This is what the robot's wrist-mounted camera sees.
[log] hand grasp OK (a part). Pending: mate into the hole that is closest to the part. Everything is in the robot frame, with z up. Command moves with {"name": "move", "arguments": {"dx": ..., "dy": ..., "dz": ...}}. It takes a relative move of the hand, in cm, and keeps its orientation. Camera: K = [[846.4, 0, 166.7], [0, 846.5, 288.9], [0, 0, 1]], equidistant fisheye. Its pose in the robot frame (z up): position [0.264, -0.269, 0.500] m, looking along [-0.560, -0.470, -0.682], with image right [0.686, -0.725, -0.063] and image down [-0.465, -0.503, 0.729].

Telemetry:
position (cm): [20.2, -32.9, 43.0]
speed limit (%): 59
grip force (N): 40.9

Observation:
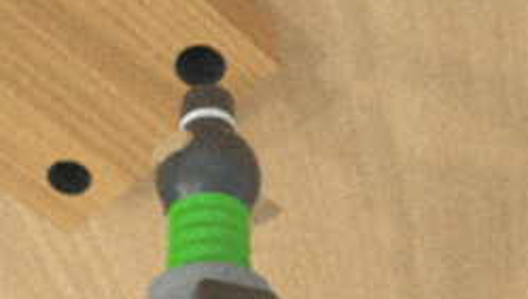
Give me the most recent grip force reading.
40.9 N

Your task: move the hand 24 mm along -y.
{"name": "move", "arguments": {"dx": 0.0, "dy": -2.4, "dz": 0.0}}
